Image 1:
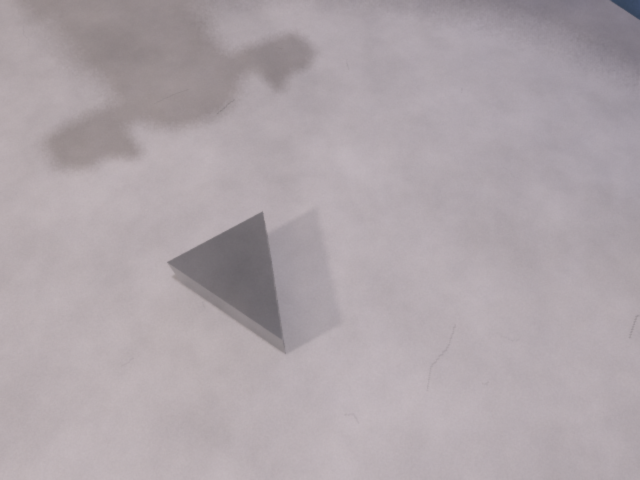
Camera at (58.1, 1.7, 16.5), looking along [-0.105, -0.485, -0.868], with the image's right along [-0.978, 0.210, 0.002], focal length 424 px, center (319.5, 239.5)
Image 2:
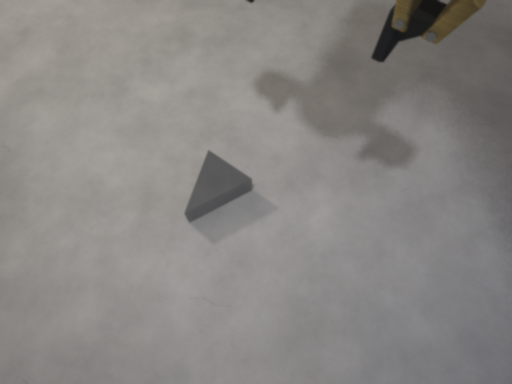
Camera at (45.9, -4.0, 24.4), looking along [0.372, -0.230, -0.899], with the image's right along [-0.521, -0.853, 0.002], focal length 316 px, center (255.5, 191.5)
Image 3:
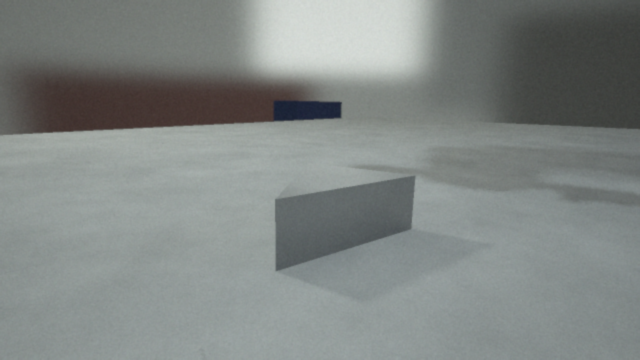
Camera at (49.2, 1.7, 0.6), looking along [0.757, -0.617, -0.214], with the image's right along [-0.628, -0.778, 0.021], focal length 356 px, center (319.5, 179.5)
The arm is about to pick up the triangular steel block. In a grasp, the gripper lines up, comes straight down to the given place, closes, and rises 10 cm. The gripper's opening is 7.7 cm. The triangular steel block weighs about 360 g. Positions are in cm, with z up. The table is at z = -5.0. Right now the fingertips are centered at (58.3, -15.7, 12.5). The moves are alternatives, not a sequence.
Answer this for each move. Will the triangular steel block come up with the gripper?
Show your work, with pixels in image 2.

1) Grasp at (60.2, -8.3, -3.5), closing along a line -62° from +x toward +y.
Open fingertips: (194, 214) and (237, 155)
Their height above the table: 1.5 cm
Way in: a finger hits the triangular steel block at (184, 212).
Answer: No

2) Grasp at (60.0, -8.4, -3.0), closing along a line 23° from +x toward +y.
Open fingertips: (188, 162) and (250, 203)
Their height above the table: 2.0 cm
Way in: clear.
The fingers overlap it by 0.5 cm from their tips.
Width at the pads: 4.5 cm
Once gripped, the pads press on it about 25° from head-on.
Weight: about 360 g
Center of mass: (216, 185), 0.1 cm horizontally from the middle of where it's gripped
The pads can hold that.
Answer: Yes

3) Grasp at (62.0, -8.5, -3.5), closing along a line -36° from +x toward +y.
Open fingertips: (204, 205) and (215, 139)
Their height above the table: 1.5 cm
Way in: a finger hits the triangular steel block at (192, 200).
Answer: No
